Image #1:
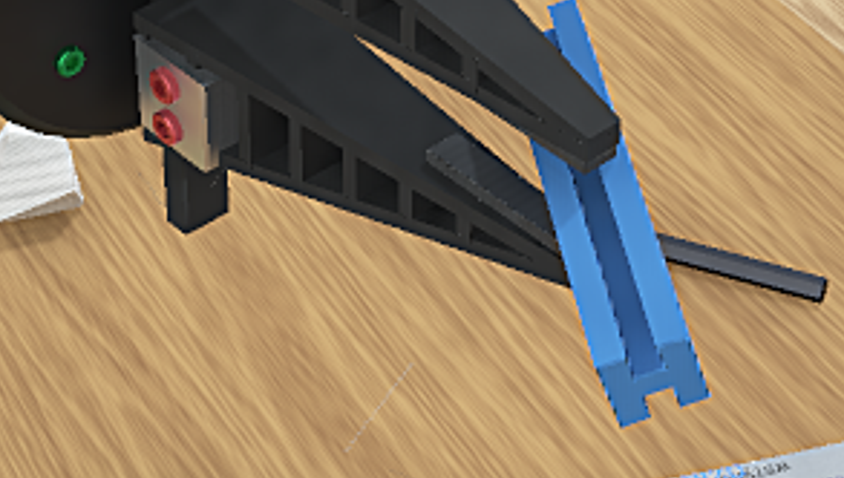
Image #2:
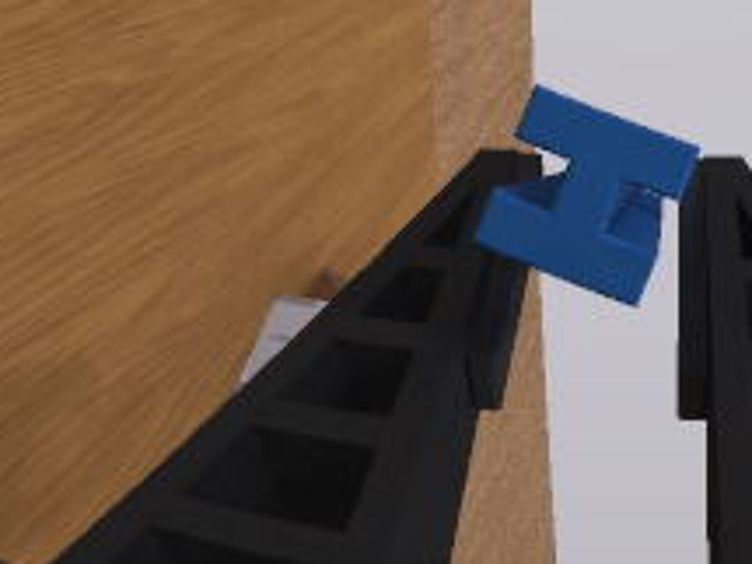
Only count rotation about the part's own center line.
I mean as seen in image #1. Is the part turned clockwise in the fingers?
No

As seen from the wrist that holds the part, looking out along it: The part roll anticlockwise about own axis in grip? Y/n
No

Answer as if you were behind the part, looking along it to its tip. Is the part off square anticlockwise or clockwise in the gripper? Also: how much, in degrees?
Clockwise, 20°

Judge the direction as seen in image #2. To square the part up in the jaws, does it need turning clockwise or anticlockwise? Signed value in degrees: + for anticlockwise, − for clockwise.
20
